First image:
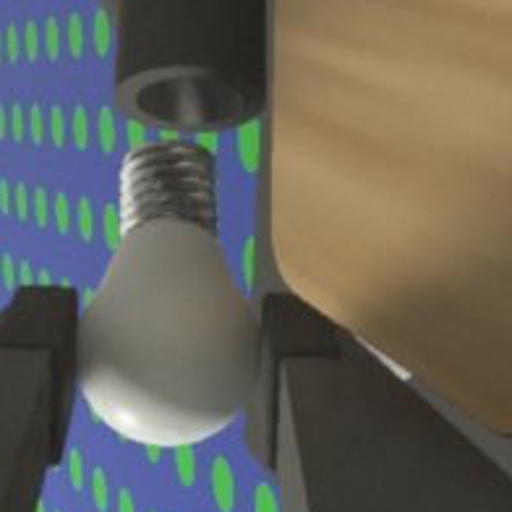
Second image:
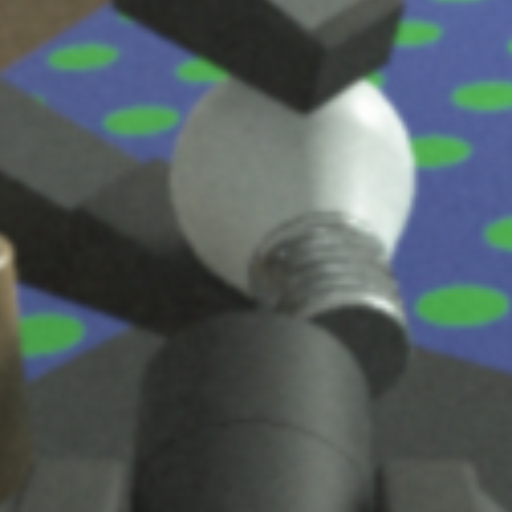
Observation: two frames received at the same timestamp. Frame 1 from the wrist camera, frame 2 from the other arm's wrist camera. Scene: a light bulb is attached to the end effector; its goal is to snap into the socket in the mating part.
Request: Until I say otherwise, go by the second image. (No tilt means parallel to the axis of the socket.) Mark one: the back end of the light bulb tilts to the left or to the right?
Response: left
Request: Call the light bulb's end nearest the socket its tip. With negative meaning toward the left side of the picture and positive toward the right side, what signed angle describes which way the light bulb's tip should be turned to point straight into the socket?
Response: -9°
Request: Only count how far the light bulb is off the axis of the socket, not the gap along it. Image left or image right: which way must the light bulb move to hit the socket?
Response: Image left
